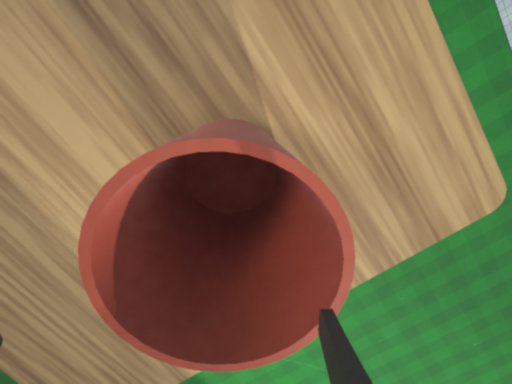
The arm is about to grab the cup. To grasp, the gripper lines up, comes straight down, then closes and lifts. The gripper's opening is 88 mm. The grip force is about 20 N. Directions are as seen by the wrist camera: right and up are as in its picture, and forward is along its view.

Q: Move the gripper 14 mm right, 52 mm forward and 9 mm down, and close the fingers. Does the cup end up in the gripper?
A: No.
